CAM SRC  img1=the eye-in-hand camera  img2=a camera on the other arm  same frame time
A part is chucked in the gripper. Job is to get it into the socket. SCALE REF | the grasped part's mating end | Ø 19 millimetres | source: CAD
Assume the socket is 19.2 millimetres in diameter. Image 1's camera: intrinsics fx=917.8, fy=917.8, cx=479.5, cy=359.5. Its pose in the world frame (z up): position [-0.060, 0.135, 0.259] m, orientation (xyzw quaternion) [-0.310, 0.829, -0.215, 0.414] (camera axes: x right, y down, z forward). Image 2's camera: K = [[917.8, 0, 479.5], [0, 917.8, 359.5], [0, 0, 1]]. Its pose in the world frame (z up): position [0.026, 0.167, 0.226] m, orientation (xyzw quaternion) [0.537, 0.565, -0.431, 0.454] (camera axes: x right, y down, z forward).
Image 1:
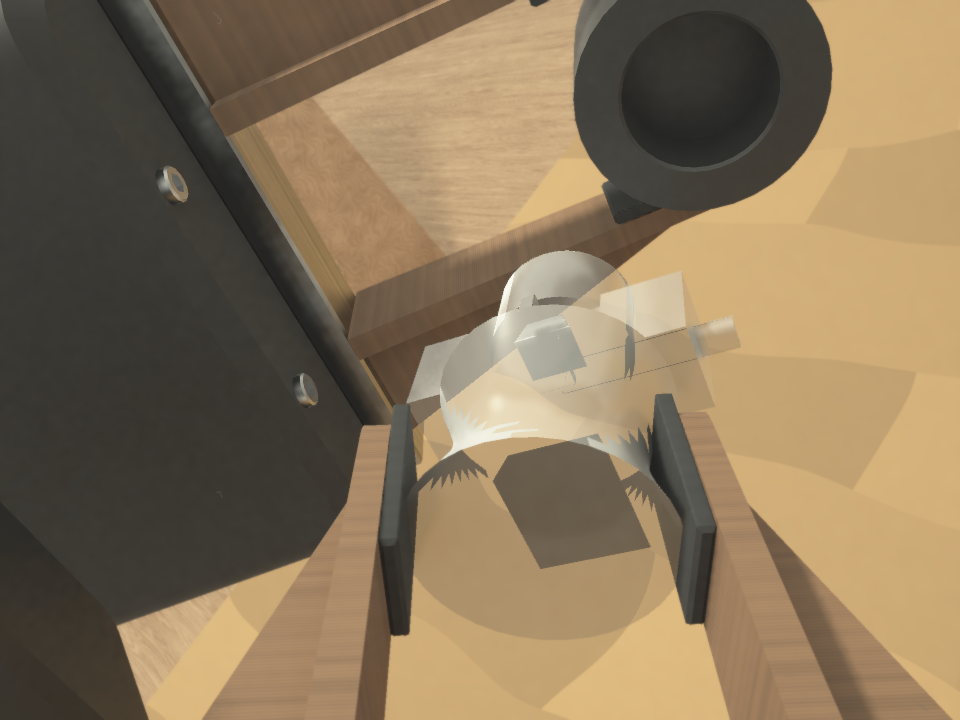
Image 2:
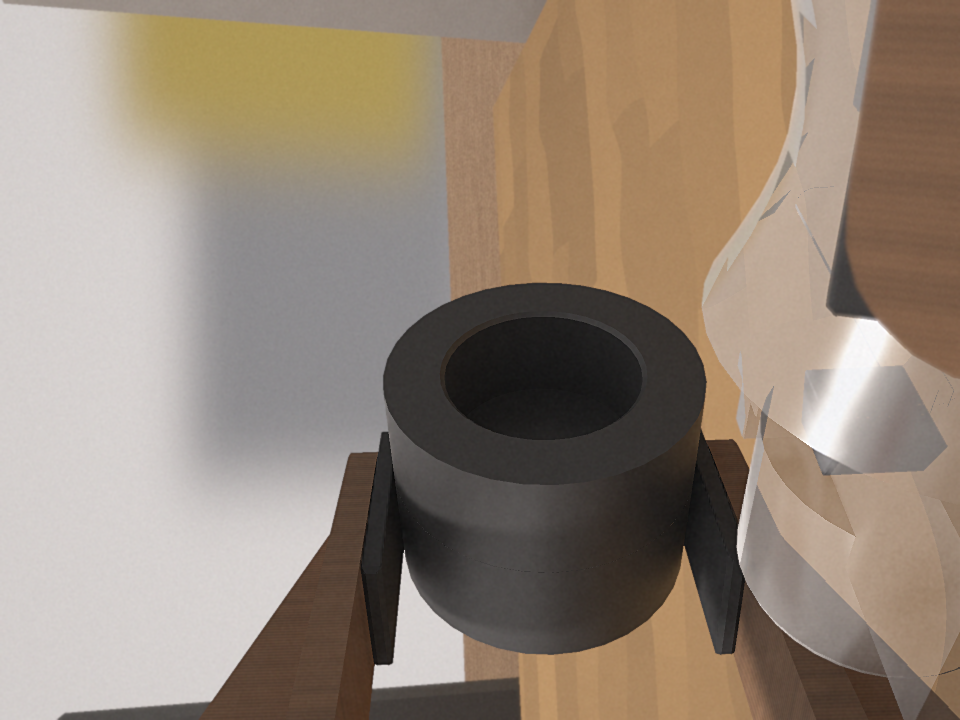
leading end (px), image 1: [567, 306]
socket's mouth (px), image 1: [700, 95]
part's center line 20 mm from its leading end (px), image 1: [558, 389]
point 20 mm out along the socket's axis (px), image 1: [720, 157]
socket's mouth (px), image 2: [542, 369]
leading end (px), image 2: [866, 567]
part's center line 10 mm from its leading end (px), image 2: [899, 476]
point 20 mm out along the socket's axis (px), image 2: [543, 183]
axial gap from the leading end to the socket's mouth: 0.6 mm
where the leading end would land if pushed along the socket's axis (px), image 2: [864, 572]
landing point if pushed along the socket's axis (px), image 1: [567, 304]
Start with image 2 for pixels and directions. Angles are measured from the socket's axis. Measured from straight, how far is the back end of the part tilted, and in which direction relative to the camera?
3°, toward the camera
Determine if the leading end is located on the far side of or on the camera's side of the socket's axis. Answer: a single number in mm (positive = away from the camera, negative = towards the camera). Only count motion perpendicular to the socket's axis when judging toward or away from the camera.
-18.8
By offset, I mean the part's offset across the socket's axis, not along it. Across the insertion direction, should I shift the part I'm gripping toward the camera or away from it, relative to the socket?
I should shift it away from the camera.
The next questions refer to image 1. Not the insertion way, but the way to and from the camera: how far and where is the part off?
27.7 mm too far from the camera
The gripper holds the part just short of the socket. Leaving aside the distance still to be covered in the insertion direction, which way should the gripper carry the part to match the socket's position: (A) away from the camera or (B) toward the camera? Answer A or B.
B
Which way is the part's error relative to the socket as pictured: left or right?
Left
